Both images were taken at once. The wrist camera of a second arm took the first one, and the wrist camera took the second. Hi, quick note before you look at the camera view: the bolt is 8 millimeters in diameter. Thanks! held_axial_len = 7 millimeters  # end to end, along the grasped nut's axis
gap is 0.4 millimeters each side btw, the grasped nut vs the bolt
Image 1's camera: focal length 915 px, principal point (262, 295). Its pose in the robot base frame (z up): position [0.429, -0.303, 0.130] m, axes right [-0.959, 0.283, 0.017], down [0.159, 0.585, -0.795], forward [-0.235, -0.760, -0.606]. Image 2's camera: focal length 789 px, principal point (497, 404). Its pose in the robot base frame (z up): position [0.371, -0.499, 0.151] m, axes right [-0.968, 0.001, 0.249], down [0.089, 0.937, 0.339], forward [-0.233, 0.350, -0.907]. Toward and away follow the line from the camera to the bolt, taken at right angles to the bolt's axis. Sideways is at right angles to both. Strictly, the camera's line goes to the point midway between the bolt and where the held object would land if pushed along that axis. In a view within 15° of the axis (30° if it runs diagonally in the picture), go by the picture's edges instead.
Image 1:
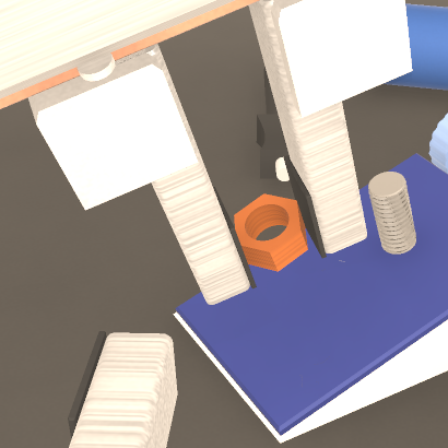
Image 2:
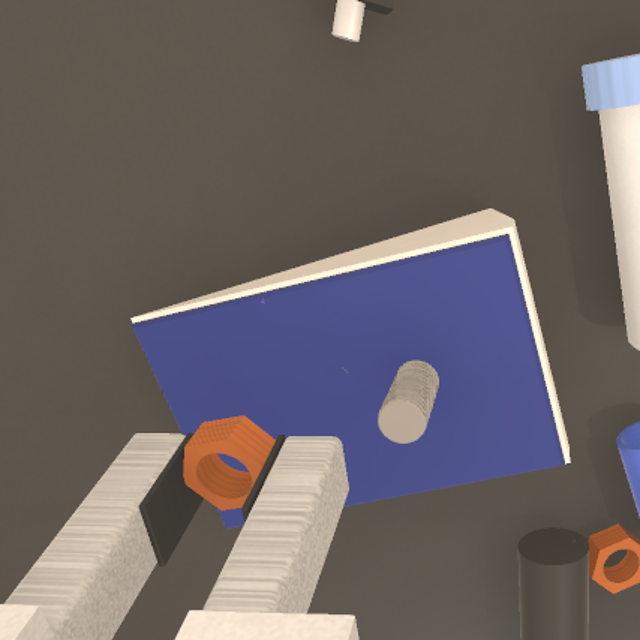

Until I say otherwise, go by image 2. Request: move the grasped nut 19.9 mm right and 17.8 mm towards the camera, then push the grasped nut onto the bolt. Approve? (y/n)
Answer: No. Swing the grasped nut's rear end 9° towards the camera, pivoting on its leading end. Then make that move, and guide it straight on.
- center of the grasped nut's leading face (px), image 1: (275, 242)
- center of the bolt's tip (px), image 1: (386, 183)
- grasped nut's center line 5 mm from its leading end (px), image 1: (269, 227)
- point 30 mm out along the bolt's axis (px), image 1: (360, 60)
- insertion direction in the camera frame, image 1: [0.25, 0.66, 0.71]
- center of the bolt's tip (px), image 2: (401, 422)
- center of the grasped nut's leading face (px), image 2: (241, 450)
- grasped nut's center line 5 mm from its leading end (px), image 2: (228, 469)
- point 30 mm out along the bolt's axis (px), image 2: (360, 529)
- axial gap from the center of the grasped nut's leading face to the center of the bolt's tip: 1.4 mm
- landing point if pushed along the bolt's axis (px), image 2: (244, 446)
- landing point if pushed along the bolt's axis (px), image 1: (277, 247)
